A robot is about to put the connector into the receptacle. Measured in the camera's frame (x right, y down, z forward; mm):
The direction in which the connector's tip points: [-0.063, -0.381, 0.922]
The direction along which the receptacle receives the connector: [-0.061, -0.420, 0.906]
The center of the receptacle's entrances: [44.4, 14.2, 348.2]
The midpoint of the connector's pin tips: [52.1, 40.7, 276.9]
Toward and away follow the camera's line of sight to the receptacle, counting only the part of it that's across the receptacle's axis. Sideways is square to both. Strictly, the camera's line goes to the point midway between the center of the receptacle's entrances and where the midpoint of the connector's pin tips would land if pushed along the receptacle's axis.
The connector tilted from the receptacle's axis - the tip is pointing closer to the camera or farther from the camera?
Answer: farther
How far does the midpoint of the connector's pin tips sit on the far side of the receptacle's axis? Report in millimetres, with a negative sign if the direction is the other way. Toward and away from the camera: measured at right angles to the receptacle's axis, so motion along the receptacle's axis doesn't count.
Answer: -4.3
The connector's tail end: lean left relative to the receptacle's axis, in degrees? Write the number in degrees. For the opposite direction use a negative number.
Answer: -1
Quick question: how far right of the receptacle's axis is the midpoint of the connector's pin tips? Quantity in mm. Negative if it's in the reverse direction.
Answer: 5.1
